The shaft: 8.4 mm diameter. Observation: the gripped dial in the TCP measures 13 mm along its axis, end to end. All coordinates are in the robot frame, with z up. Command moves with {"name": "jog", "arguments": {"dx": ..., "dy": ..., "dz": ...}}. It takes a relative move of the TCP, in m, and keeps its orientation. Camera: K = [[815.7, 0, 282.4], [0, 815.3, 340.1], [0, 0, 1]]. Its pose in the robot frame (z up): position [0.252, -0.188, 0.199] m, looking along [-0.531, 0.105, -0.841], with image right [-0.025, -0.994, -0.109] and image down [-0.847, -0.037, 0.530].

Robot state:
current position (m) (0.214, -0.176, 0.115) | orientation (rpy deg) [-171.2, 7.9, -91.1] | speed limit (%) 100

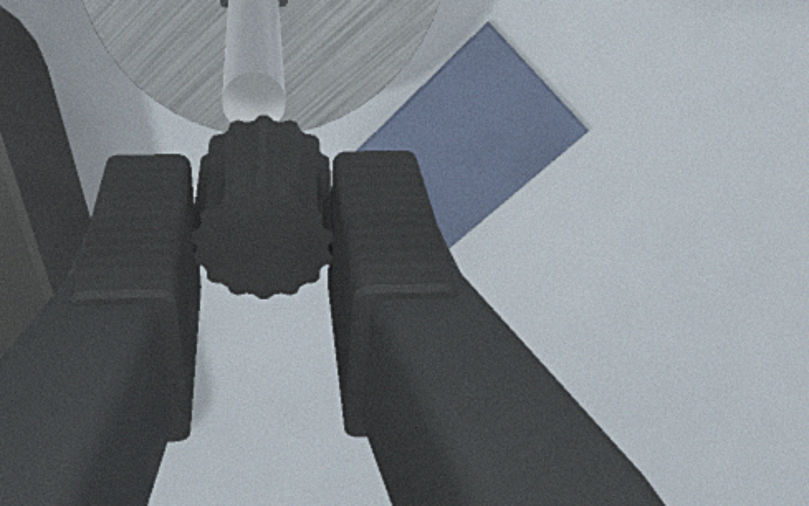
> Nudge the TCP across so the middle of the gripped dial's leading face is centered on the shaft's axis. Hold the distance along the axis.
{"name": "jog", "arguments": {"dx": 0.001, "dy": 0.001, "dz": 0.000}}
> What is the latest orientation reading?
[-171.2, 7.9, -91.1]
